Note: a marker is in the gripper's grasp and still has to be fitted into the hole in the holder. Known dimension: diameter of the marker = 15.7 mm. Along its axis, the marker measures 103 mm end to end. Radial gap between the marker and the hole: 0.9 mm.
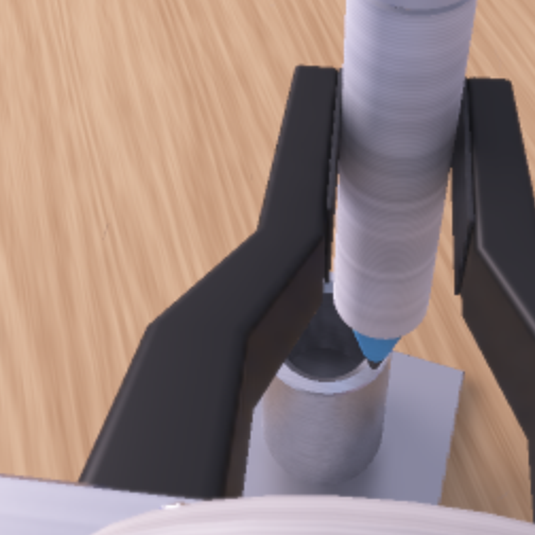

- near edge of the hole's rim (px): (321, 373)
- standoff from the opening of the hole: 1.8 mm
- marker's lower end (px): (373, 365)
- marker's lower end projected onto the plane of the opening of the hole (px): (373, 370)
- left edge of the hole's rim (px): (279, 324)
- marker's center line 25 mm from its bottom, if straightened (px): (381, 289)
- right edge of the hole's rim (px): (372, 334)
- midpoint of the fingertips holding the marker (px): (398, 111)
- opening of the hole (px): (325, 329)
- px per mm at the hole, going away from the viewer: 4.9
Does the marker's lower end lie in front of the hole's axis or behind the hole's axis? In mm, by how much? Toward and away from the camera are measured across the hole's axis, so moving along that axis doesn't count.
7.1 mm in front
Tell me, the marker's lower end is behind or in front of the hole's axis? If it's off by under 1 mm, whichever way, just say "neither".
in front
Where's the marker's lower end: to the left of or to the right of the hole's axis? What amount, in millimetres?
9.3 mm right
